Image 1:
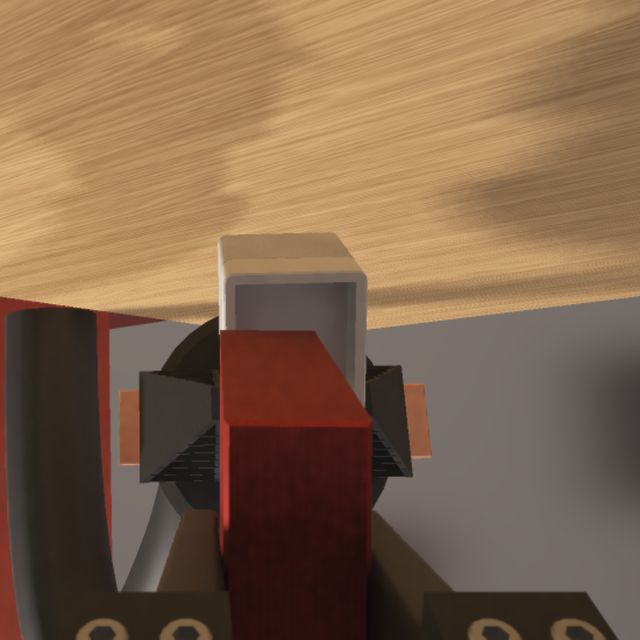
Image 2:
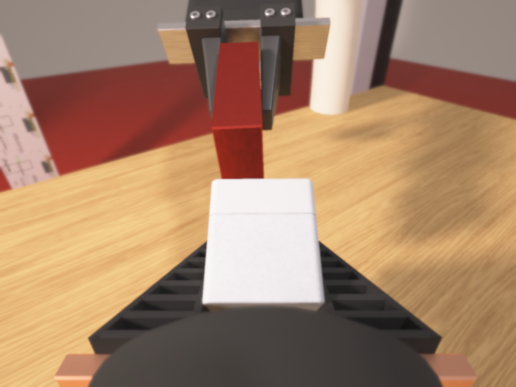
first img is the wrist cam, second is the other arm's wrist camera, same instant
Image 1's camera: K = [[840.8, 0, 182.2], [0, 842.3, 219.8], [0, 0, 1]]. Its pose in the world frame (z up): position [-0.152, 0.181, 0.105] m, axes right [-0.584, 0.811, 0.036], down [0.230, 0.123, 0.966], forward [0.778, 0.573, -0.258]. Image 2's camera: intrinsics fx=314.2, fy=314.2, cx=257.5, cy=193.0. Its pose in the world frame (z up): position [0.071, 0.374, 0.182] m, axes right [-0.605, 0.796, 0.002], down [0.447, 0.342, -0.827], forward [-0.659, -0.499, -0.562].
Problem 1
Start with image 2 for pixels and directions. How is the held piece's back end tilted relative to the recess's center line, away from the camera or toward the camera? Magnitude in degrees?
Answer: away, 10°
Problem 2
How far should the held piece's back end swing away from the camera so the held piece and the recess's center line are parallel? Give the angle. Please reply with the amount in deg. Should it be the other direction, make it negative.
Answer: -10
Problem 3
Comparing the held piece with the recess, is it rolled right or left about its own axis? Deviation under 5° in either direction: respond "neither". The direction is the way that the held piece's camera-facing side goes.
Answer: neither
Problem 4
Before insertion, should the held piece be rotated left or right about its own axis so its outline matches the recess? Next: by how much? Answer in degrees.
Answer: right, 1°
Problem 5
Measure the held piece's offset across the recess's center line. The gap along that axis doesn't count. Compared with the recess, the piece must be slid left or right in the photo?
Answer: Right
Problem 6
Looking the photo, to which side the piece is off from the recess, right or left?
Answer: Left
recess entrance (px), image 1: (295, 420)
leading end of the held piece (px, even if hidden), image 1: (266, 469)
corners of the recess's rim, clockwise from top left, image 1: (234, 284), (356, 281), (351, 546), (238, 548)
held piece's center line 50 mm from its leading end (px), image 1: (288, 591)
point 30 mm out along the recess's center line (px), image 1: (314, 490)
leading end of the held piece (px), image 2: (242, 177)
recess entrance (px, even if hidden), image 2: (262, 222)
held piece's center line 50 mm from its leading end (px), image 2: (243, 106)
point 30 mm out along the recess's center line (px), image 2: (261, 160)
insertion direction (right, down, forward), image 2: [0.00, 0.88, -0.47]
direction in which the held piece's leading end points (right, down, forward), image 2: [0.02, 0.79, -0.61]
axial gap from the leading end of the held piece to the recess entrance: 21.1 mm
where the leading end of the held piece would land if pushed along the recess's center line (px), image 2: (241, 222)
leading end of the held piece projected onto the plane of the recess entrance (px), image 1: (258, 421)
